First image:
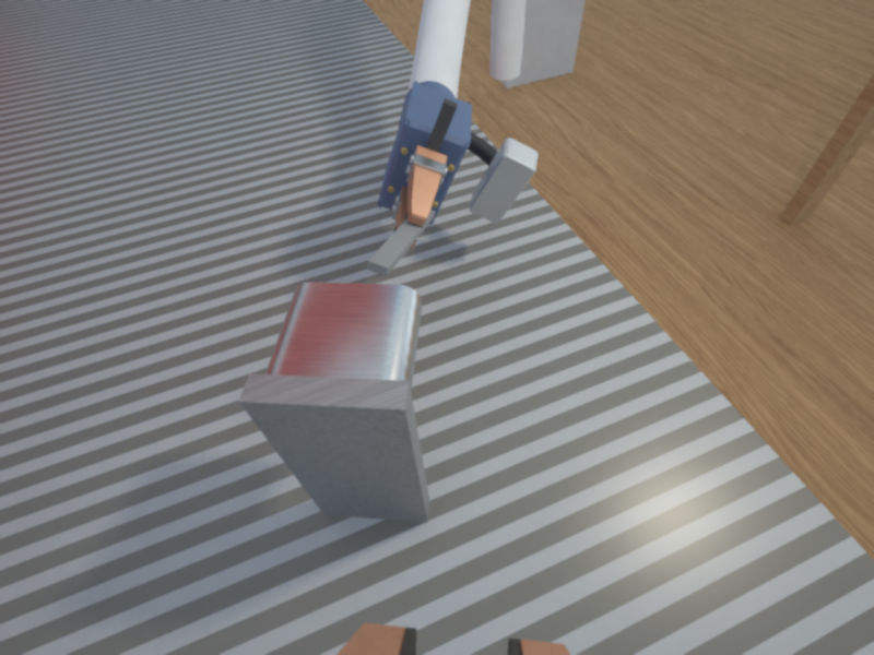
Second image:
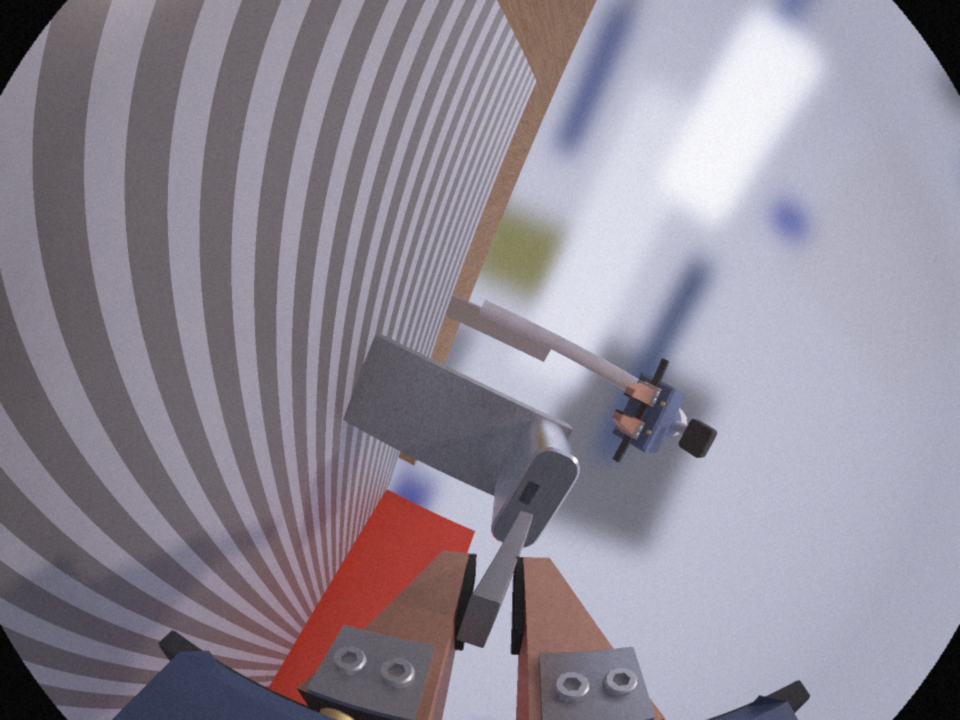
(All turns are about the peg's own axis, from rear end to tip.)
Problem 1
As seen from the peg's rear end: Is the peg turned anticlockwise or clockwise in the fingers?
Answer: clockwise
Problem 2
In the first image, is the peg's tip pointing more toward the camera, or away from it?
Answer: toward
